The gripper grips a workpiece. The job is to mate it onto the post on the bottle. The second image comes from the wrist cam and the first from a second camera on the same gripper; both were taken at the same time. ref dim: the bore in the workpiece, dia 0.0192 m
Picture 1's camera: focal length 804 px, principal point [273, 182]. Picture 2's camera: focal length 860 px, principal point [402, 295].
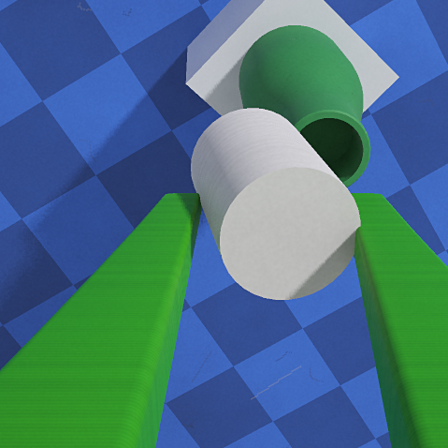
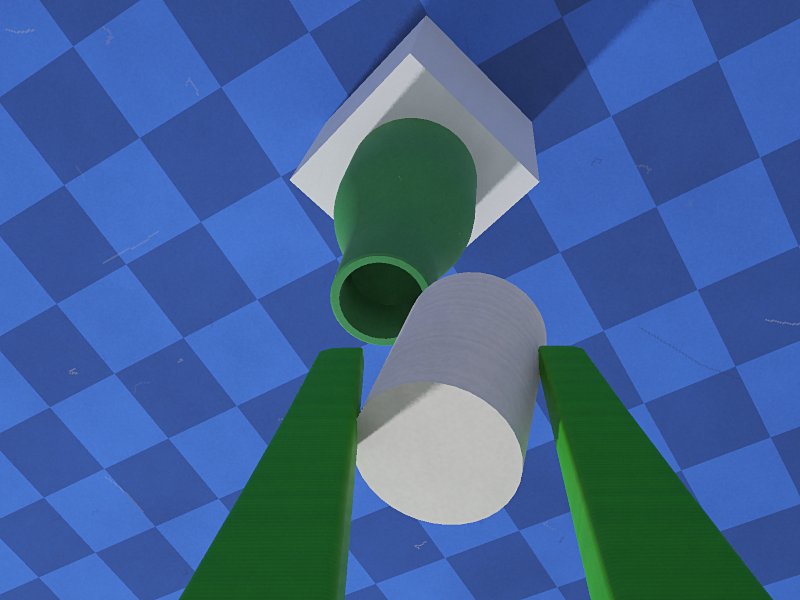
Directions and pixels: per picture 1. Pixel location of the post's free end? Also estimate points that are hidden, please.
[327, 152]

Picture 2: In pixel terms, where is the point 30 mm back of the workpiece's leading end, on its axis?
[437, 449]

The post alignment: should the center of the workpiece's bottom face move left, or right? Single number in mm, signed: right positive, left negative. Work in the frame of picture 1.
14.8

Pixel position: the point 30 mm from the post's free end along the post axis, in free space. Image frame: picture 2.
[355, 404]

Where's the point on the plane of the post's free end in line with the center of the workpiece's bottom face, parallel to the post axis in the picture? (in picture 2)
[477, 309]

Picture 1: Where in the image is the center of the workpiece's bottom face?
[249, 164]

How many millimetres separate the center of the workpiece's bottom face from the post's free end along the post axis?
8.1 mm

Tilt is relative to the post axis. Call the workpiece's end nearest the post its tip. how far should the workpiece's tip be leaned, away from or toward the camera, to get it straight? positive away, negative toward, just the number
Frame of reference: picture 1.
+3°

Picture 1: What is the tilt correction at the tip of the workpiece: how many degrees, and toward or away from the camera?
3° away from the camera

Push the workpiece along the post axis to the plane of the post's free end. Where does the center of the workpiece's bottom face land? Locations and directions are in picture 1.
[246, 150]

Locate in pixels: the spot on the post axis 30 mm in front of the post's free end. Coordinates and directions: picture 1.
[355, 213]

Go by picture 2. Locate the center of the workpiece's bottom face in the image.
[476, 334]

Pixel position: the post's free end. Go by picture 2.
[381, 301]

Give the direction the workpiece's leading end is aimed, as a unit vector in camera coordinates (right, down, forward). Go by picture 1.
[-0.23, -0.36, 0.91]

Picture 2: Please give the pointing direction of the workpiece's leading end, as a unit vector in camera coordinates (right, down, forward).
[0.24, -0.44, 0.86]

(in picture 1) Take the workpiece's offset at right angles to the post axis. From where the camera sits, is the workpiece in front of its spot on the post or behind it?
in front

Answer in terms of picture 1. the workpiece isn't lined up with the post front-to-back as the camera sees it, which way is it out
forward, toward the camera

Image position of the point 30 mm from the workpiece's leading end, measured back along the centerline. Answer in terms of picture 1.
[289, 231]

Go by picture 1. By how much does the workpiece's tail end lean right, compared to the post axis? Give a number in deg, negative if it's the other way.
8

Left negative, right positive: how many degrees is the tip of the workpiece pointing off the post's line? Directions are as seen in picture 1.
-8°
